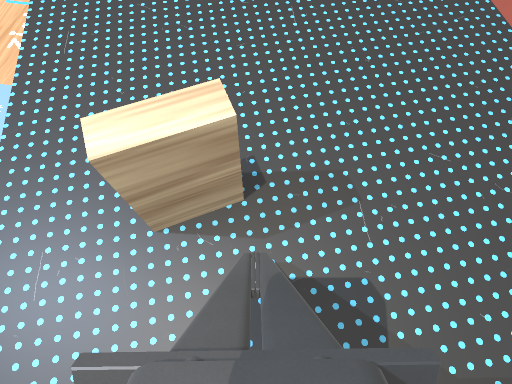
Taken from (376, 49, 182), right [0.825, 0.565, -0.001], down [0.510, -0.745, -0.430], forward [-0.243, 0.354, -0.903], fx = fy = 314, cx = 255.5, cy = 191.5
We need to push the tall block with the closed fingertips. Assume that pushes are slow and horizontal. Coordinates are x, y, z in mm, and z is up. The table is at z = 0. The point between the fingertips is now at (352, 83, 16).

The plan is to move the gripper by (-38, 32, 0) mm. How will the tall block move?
It slides, and turns counterclockwise by about 20° (seen from above).

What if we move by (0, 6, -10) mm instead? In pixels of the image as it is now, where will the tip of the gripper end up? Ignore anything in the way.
(260, 252)

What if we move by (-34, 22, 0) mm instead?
(228, 193)

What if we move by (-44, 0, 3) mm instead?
(190, 210)
